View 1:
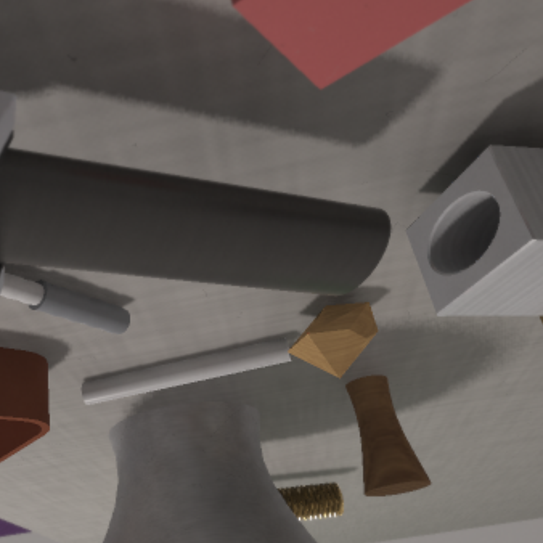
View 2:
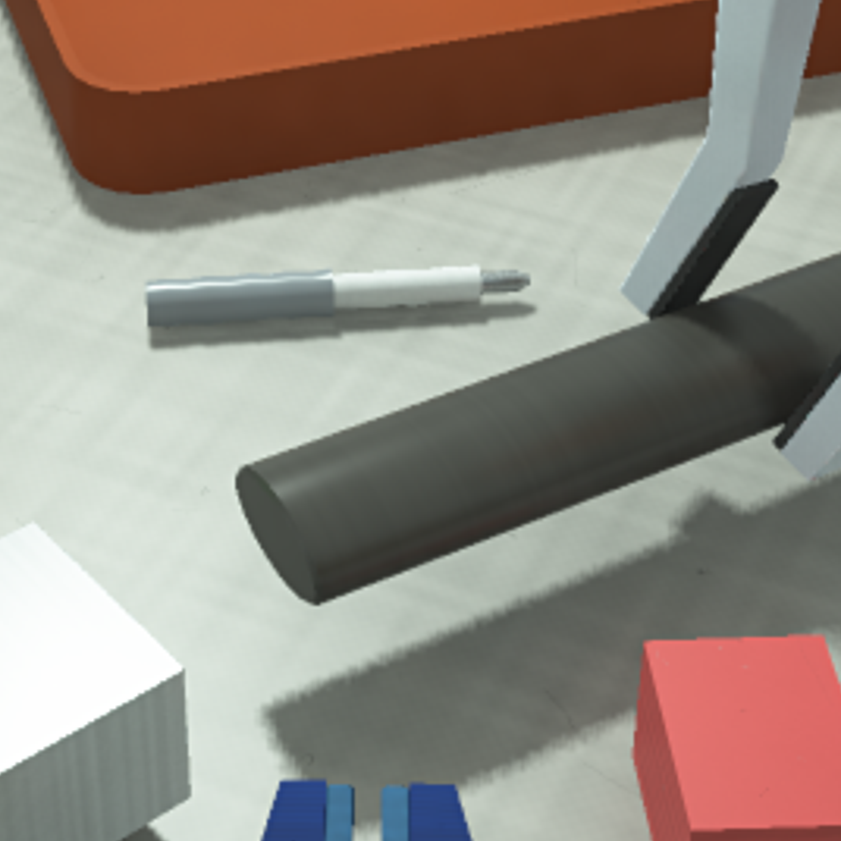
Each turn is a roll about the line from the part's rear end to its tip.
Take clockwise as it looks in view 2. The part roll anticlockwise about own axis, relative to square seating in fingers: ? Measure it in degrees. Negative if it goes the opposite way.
11

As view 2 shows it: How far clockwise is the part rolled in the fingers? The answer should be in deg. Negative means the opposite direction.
-11

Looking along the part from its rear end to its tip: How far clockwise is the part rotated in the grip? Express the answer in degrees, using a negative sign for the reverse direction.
11

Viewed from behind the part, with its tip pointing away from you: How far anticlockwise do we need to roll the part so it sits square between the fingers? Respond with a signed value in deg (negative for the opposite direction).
11
